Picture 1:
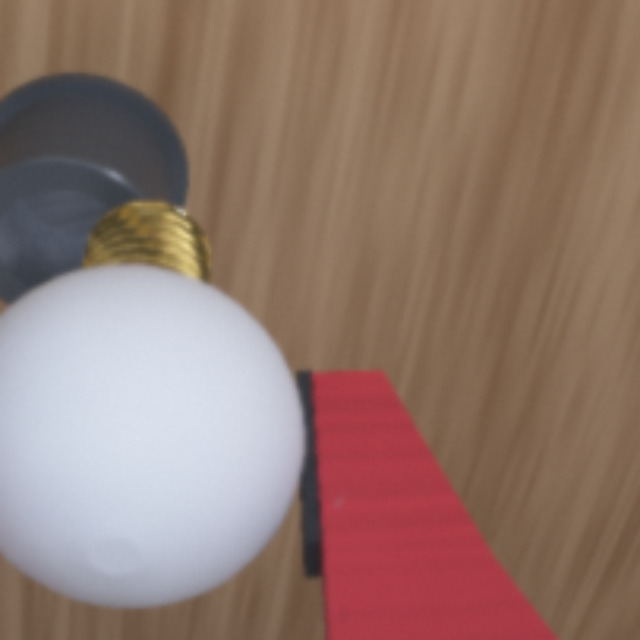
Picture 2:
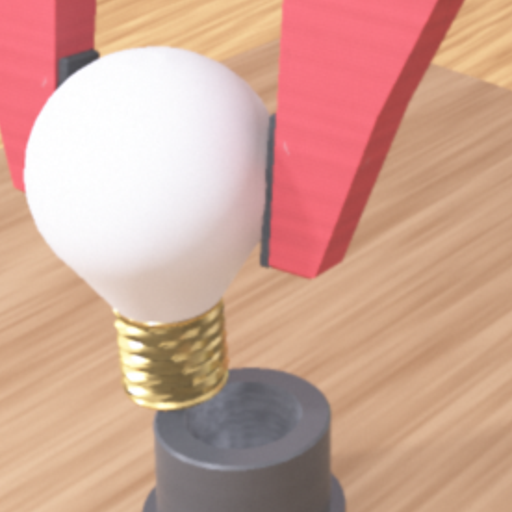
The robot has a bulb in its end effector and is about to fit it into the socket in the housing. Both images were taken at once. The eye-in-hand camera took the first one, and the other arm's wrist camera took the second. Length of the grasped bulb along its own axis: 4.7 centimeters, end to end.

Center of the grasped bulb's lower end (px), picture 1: [148, 252]
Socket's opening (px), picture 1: [63, 246]
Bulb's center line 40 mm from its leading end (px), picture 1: [120, 497]
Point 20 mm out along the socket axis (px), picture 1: [38, 357]
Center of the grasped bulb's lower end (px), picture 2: [176, 381]
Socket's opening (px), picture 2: [243, 414]
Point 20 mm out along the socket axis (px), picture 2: [240, 282]
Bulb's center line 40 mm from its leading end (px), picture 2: [151, 112]
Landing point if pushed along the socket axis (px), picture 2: [177, 396]
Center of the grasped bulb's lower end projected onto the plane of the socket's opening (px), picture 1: [150, 240]
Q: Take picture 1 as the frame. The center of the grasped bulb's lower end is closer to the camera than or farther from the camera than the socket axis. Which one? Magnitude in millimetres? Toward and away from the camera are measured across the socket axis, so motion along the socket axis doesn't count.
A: Closer, 3.0 mm
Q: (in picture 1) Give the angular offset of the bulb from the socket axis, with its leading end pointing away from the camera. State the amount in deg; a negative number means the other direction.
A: 3
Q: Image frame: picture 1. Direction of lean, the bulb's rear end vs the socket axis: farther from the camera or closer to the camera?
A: Closer
